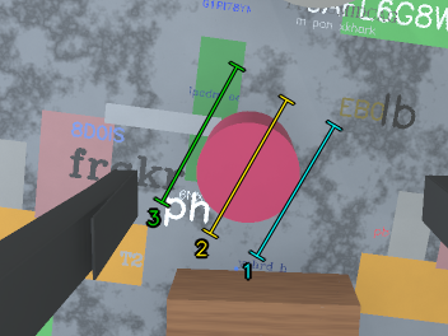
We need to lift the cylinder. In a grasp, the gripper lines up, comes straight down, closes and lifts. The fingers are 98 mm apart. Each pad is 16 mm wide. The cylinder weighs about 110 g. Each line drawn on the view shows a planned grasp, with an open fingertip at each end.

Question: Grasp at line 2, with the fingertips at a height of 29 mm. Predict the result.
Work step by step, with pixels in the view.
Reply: Open fingertips: (210, 233) and (286, 99)
Way in: clear.
The fingers overlap it by 11 mm from their tips.
Width at the pads: 61 mm
Once gripped, the pads press on it head-on.
Weight: about 110 g
Center of mass: (248, 163), 1 mm horizontally from the middle of where it's gripped
The pads can hold that.
Answer: It's held firmly, and lifts cleanly.
